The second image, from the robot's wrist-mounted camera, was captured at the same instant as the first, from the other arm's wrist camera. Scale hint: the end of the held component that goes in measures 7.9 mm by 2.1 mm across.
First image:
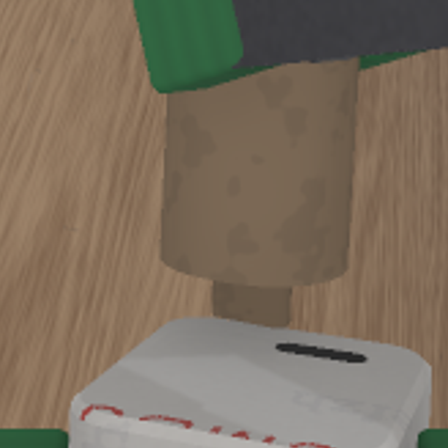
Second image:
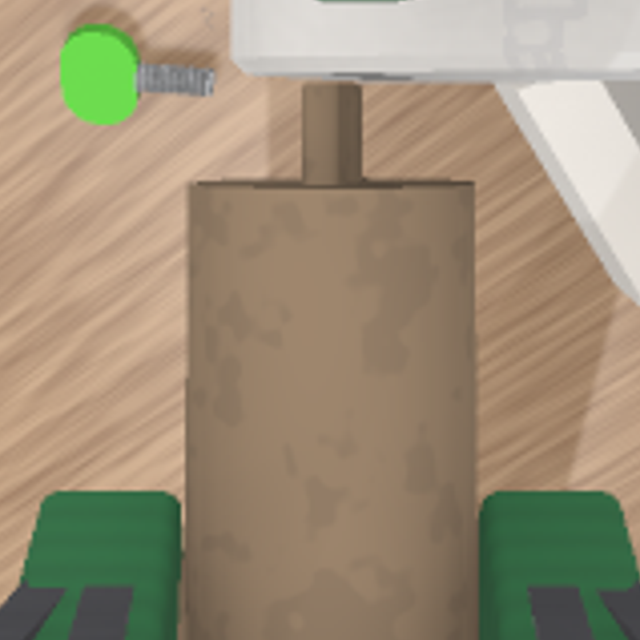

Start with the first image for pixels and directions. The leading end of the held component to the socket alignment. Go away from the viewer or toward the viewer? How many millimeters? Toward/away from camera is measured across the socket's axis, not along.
7.2 mm toward
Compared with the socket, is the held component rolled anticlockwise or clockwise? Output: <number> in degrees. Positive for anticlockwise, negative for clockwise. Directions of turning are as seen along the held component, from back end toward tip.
-7.1
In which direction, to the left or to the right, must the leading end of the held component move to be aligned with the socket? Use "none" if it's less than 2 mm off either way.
Right
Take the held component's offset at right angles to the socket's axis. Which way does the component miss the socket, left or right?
left
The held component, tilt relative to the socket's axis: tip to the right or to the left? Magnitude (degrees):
0.0°
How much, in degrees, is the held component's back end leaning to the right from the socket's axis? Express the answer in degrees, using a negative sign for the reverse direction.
0.0
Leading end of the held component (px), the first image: (250, 319)
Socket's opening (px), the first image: (320, 352)
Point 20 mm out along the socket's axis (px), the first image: (333, 124)
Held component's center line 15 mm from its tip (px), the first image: (258, 160)
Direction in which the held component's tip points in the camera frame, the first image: [-0.05, 1.00, 0.08]
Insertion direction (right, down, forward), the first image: [-0.05, 1.00, 0.08]
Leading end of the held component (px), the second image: (333, 83)
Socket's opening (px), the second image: (375, 76)
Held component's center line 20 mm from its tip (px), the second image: (333, 443)
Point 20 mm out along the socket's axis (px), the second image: (377, 474)
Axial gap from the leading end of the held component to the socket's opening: 0.1 mm
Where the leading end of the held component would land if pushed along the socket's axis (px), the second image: (333, 80)
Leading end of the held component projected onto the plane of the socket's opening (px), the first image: (250, 321)
